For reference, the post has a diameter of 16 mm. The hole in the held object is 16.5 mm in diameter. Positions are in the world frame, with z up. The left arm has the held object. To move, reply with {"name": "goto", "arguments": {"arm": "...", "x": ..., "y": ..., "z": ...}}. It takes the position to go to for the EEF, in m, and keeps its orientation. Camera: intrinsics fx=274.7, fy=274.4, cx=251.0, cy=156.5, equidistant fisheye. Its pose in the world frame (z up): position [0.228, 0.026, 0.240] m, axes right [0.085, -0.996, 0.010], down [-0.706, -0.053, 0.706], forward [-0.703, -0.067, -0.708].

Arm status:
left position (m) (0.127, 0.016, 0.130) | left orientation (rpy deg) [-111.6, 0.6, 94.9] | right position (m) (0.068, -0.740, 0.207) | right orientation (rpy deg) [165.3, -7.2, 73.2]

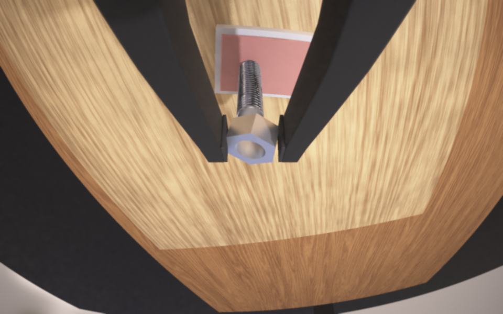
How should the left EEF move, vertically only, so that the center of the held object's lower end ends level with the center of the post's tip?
{"name": "goto", "arguments": {"arm": "left", "x": 0.127, "y": 0.016, "z": 0.124}}
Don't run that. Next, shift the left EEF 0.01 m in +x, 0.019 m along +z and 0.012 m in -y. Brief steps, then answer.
Now at (0.127, 0.016, 0.130)
Move by (0.010, -0.012, 0.019)
x: 0.127 + 0.010 = 0.137
y: 0.016 - 0.012 = 0.004
z: 0.130 + 0.019 = 0.149
=> {"name": "goto", "arguments": {"arm": "left", "x": 0.137, "y": 0.004, "z": 0.149}}
